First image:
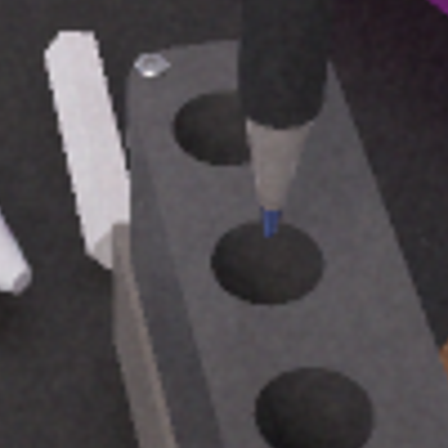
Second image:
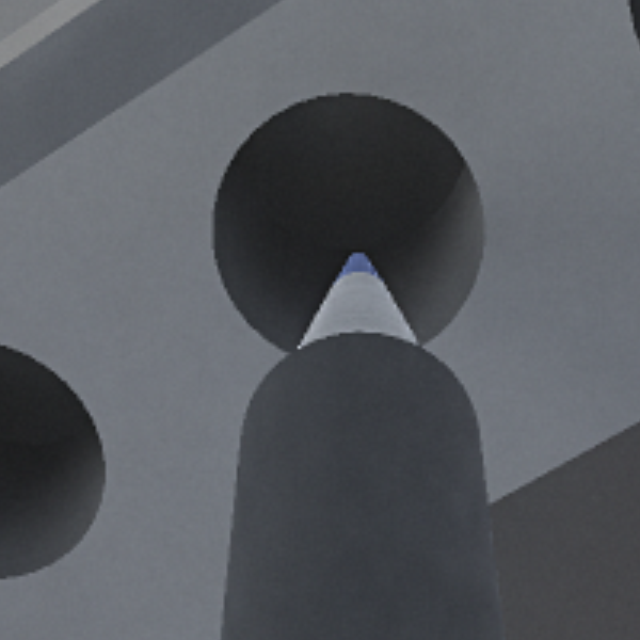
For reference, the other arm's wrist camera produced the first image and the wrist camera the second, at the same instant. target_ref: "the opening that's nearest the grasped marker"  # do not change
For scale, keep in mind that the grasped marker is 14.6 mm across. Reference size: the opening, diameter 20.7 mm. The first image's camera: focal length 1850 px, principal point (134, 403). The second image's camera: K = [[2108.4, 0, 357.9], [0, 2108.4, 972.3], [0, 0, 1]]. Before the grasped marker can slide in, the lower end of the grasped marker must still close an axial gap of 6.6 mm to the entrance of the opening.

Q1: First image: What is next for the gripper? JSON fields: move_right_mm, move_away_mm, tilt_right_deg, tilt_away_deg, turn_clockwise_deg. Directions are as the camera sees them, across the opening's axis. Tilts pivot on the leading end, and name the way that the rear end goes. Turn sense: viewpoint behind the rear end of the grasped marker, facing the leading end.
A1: {"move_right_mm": 0.1, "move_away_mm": -0.8, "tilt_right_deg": 0, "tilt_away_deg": 0, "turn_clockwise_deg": 0}
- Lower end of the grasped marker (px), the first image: (269, 234)
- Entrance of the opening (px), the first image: (267, 262)
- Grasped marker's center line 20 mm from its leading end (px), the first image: (275, 155)
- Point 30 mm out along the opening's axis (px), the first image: (276, 144)
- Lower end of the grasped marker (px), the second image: (358, 262)
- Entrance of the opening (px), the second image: (348, 236)
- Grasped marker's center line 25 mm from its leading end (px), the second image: (359, 396)
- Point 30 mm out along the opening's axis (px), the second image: (345, 390)
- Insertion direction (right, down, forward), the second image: [0.00, -0.61, 0.79]
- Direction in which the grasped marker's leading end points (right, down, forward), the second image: [0.00, -0.61, 0.79]
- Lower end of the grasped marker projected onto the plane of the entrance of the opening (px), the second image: (358, 232)
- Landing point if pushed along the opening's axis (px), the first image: (267, 259)
